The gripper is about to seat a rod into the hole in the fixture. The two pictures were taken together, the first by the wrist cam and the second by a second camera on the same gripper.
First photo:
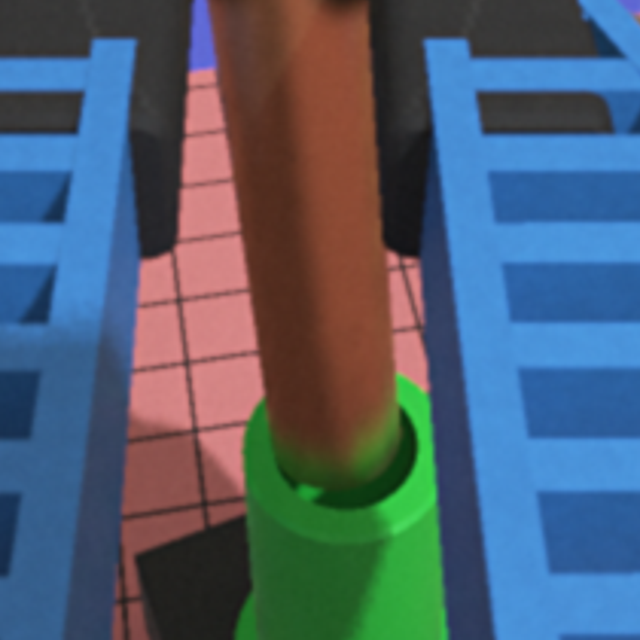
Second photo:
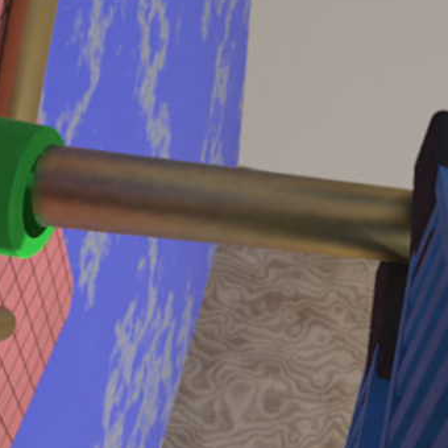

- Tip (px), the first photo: (335, 433)
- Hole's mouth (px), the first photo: (345, 444)
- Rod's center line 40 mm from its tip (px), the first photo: (289, 7)
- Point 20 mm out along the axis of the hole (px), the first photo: (343, 263)
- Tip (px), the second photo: (48, 185)
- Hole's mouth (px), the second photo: (43, 192)
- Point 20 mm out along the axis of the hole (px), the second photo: (222, 223)
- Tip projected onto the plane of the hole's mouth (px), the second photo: (44, 184)
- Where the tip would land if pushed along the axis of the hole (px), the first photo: (335, 436)
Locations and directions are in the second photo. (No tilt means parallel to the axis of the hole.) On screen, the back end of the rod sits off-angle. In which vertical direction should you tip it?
Down
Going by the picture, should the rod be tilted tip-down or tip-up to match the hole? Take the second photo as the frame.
tip-up
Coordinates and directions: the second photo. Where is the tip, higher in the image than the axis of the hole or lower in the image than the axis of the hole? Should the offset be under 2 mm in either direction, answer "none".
none
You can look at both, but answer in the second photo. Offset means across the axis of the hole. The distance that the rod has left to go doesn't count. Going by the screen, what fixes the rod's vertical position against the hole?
Bring it lower
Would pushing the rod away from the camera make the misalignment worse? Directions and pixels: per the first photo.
Yes
